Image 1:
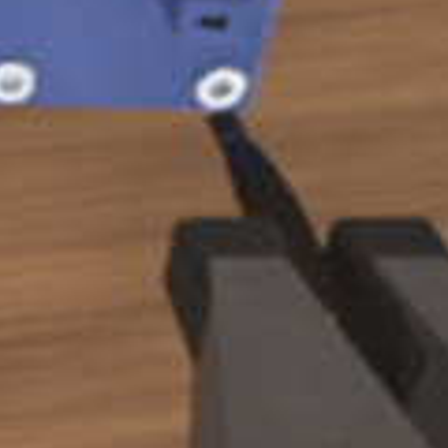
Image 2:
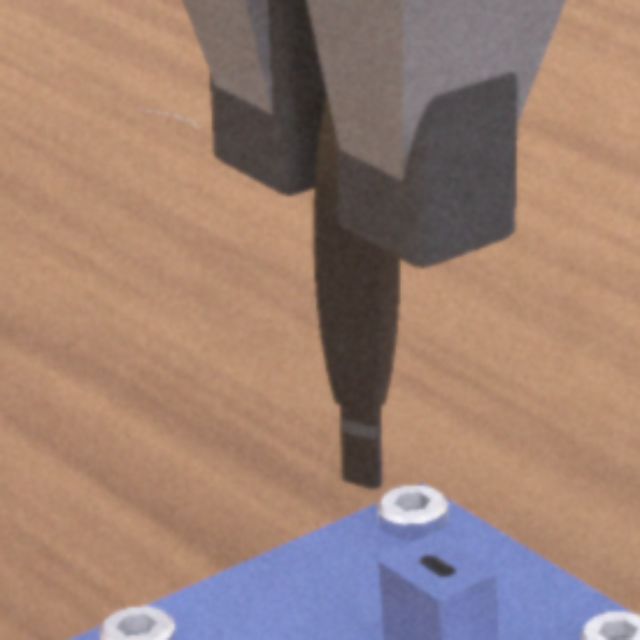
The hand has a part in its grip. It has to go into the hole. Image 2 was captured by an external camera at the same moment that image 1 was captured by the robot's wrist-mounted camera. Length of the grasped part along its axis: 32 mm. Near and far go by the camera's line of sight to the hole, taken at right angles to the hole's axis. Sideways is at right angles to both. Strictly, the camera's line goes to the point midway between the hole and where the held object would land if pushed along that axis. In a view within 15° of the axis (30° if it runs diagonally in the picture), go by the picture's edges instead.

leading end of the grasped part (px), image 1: [219, 115]
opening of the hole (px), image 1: [214, 22]
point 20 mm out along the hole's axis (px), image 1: [262, 122]
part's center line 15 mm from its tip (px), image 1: [262, 196]
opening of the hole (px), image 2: [437, 565]
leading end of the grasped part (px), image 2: [362, 481]
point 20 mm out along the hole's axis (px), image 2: [425, 347]
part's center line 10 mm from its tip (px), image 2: [359, 368]
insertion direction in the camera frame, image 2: [0.04, 0.83, 0.56]
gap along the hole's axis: 10.2 mm
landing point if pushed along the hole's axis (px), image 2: [369, 591]
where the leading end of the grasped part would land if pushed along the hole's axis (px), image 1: [197, 66]

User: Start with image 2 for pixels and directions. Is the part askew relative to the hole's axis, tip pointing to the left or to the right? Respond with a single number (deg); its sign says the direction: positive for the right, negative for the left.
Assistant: -2

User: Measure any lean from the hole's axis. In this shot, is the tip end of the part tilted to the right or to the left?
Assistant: It's tilted to the left.

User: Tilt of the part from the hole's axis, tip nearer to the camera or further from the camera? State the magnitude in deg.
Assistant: 0 degrees

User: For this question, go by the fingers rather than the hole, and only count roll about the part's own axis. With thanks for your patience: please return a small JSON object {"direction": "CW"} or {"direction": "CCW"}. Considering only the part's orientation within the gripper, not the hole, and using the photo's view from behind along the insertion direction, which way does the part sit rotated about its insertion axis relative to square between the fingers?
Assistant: {"direction": "CCW"}

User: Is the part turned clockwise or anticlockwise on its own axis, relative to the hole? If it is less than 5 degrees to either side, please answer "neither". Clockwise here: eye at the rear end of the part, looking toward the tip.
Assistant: anticlockwise

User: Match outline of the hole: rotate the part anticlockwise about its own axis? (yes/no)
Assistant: no

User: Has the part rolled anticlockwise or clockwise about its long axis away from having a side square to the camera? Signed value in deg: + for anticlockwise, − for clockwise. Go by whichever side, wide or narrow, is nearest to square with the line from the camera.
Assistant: -32

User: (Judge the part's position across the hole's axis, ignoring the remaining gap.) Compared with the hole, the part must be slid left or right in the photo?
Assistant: Right

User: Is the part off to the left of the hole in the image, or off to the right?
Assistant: It's off to the left.

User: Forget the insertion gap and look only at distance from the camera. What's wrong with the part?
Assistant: Too close to the camera.
